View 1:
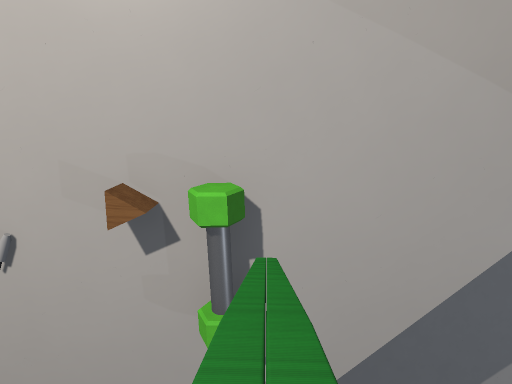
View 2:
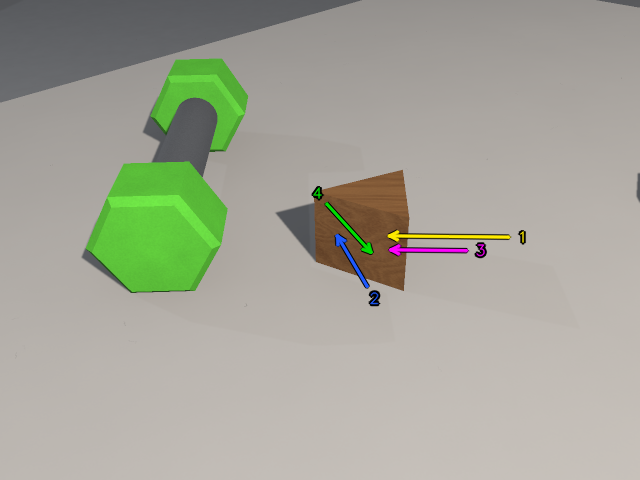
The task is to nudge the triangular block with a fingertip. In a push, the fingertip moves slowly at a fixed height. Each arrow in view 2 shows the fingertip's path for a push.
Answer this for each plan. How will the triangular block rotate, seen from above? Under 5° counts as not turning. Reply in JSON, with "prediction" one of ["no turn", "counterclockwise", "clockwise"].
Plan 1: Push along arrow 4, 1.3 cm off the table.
{"prediction": "counterclockwise"}
